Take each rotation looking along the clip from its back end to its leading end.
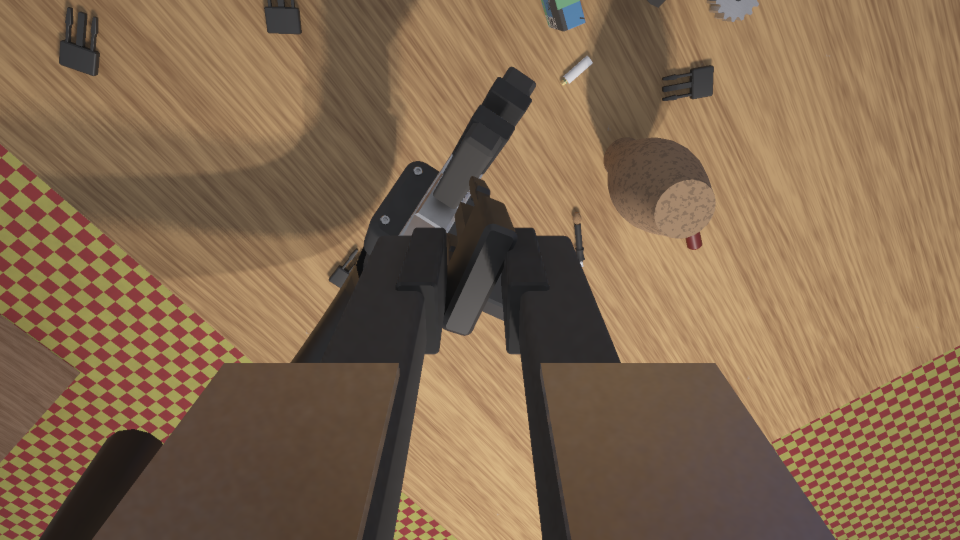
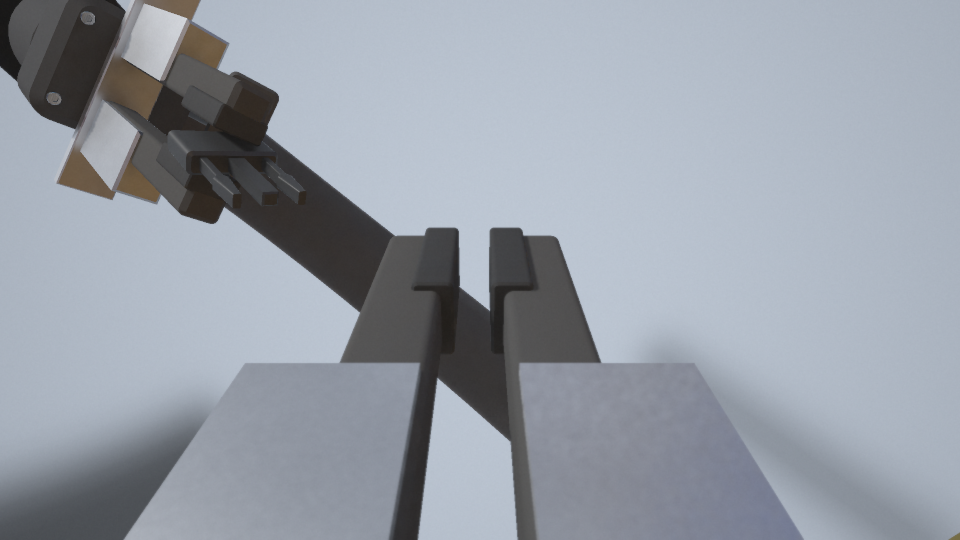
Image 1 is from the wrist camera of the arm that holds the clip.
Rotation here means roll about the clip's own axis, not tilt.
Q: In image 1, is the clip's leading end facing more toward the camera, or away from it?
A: away

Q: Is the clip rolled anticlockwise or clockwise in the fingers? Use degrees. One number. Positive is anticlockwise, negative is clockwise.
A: -24
